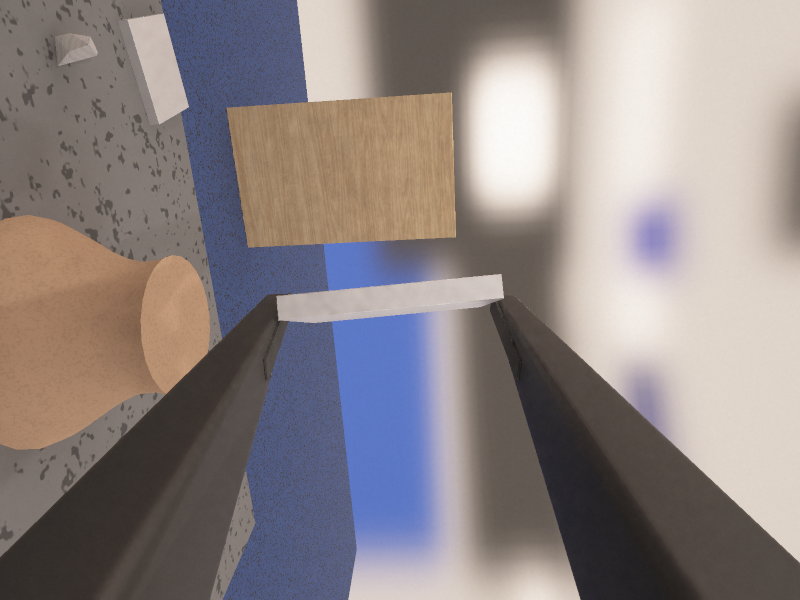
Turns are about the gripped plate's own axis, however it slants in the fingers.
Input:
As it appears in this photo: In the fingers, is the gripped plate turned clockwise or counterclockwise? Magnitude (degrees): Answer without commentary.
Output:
5.6° counterclockwise

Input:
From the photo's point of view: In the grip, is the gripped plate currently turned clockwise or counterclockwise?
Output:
Counterclockwise
